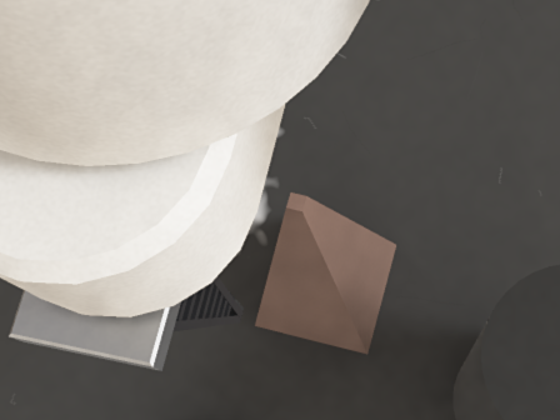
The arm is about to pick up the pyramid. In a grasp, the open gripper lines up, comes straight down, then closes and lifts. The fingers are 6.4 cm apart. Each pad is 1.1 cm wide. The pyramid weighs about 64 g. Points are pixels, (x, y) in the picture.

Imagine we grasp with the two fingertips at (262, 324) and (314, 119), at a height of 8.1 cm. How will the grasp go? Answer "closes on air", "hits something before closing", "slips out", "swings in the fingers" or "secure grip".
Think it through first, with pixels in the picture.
Way in: clear.
The fingers overlap it by 1.4 cm from their tips.
Width at the pads: 1.0 cm
Once gripped, the pads press on it about 10° from head-on.
Weight: about 64 g
Center of mass: (320, 267), 0.2 cm horizontally from the middle of where it's gripped
The pads can hold that.
Answer: secure grip
